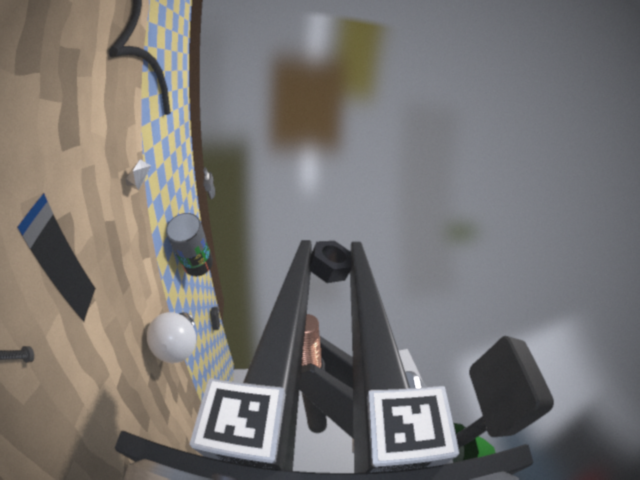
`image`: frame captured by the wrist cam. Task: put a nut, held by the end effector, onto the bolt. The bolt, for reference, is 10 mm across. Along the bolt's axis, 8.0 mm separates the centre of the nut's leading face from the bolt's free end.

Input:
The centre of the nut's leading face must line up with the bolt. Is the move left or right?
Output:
left
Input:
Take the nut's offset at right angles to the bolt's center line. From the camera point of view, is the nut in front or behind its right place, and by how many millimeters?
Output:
Behind, 22 mm
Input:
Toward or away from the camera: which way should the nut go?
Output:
Toward the camera
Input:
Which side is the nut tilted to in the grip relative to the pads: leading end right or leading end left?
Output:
left
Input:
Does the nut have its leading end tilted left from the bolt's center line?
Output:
yes
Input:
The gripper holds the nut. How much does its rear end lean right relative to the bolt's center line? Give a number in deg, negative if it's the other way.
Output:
20
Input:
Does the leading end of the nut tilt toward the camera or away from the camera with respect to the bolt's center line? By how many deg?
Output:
5 degrees away
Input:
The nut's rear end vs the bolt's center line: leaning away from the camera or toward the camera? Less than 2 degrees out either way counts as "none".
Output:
toward
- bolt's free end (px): [305, 322]
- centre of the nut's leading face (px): [327, 268]
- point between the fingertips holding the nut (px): [330, 252]
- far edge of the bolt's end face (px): [305, 313]
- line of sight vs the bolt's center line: 41 degrees
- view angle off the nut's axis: 50 degrees
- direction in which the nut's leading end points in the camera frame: [-0.33, 0.75, 0.57]
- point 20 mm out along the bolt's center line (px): [302, 283]
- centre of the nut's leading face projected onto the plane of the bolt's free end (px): [327, 282]
